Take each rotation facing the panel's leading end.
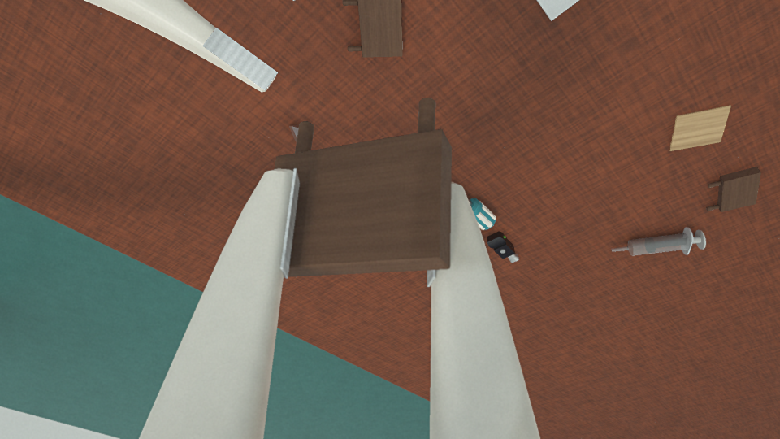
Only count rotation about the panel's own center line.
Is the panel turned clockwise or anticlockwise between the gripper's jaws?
clockwise

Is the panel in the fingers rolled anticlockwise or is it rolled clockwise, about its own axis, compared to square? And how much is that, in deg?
27° clockwise
